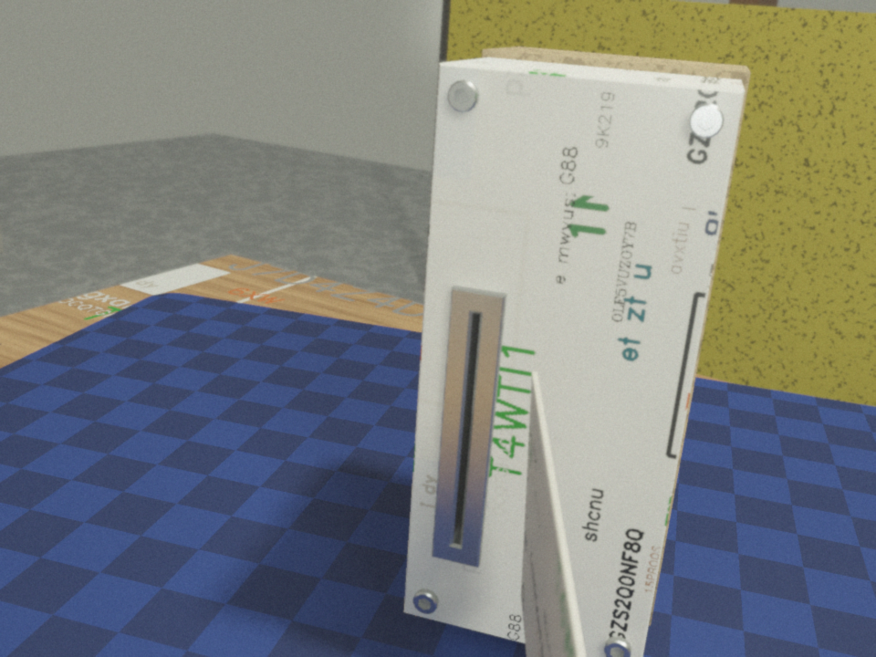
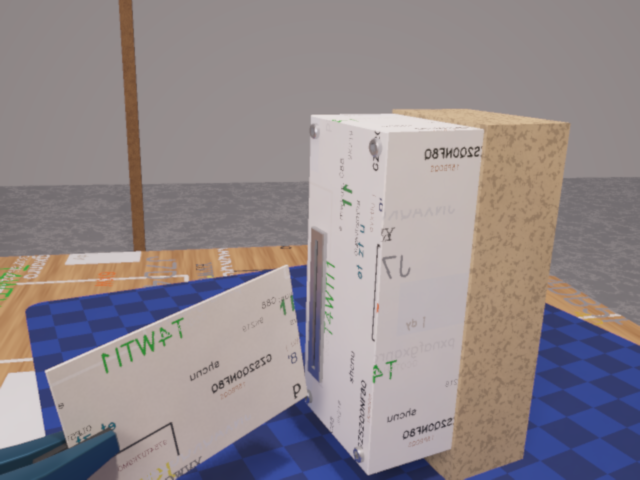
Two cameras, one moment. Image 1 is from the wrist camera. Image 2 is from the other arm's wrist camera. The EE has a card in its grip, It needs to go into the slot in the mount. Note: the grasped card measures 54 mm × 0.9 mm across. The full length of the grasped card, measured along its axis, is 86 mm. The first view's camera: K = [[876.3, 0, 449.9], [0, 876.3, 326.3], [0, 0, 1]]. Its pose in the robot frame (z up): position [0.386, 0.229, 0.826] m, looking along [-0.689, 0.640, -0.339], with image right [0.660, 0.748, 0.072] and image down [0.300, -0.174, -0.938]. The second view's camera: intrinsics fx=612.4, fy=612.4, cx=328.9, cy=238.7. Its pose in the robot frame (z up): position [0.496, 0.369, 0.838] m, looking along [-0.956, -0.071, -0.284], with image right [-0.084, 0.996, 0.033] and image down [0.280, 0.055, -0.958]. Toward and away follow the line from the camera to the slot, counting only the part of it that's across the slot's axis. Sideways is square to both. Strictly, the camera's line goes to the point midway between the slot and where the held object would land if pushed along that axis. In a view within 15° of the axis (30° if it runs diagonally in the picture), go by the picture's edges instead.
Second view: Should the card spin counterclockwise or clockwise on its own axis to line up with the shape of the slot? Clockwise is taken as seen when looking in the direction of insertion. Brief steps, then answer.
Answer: Across its tip, its midline runs from (288, 268) to (306, 391)
Matched to the slot, that would run from (290, 269) to (304, 390)
So it's rolled about 3° counterclockwise
Answer: clockwise
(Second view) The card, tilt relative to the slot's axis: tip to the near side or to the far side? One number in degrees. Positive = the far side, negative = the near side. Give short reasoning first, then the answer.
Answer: If it were straight, the card would be seen about 68° from end-on
It's seen about 57° from end-on
Its rear end leans 68 - 57 = 11° to the near side, so its tip points to the far side
Answer: 11
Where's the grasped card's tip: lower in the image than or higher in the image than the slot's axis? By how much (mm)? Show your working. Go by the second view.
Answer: Tip at (297, 332), slot at (314, 306)
Gap along the axis ≈ 15.2 mm
Pushed straight in, it lands at (333, 325)
Its miss has a component of 22.2 px toward the bottom of the picture
Scale that way ≈ 2.56 px/mm
Offset = 22.2 / 2.56 = 8.7 mm
Answer: 8.7 mm lower
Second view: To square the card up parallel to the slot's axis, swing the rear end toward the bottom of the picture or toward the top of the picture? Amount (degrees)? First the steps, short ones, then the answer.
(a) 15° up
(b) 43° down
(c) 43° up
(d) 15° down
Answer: Tip at (297, 332)
50 mm back along its center line: (181, 395)
If it were straight, that would be at (161, 357)
The difference has a component of 39.2 px toward the bottom of the picture
At about 3.1 px/mm, that's 39.2 / 3.1 = 12.6 mm
Its rear end leans asin(12.6 / 50) = 15° that way, so its tip points toward the top of the picture
Answer: a
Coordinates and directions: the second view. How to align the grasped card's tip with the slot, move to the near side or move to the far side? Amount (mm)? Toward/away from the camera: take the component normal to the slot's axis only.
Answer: 14.7 mm to the far side
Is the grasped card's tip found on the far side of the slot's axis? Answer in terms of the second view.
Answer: no
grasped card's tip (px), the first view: (528, 491)
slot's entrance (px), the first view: (465, 435)
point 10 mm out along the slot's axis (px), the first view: (451, 456)
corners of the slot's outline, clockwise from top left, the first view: (471, 316), (479, 318), (459, 543), (452, 541)
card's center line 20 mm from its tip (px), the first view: (537, 564)
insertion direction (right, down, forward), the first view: [0.29, -0.31, 0.91]
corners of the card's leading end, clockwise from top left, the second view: (287, 268), (289, 268), (307, 391), (305, 391)
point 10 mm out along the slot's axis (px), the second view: (292, 310)
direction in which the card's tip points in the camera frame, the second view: [0.71, -0.31, 0.63]
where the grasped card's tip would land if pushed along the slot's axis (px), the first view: (543, 456)
